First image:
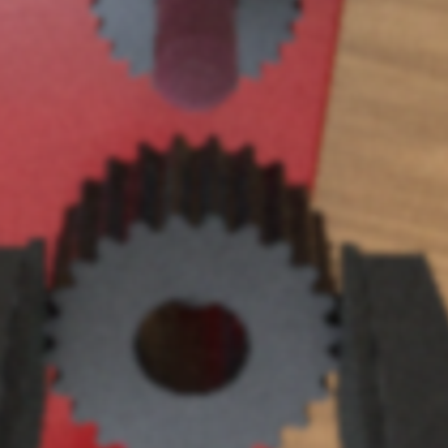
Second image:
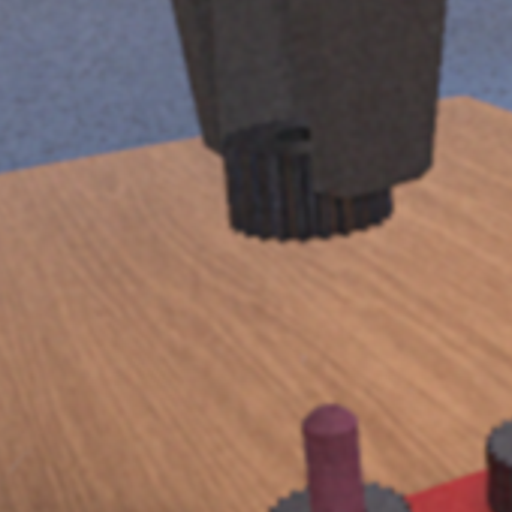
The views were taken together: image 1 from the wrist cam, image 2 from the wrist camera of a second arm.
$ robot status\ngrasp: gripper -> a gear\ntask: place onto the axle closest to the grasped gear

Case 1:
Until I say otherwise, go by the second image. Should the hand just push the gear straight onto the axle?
Yes. It's lined up and straight, so push it straight on.
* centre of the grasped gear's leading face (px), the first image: (193, 257)
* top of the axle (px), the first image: (195, 81)
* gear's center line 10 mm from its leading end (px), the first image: (192, 322)
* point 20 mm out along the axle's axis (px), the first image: (194, 177)
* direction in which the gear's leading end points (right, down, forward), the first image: [0.01, -0.32, 0.95]
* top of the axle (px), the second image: (328, 411)
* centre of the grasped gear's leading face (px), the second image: (311, 216)
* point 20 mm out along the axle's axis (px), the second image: (318, 300)
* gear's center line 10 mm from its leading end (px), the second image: (306, 155)
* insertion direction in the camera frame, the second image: [0.04, 0.91, 0.41]
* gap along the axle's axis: 34.2 mm
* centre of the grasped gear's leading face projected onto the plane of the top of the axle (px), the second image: (328, 411)
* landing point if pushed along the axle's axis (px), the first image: (195, 81)
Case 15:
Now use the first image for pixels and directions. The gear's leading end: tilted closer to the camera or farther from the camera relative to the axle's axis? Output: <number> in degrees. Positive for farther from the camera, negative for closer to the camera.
0
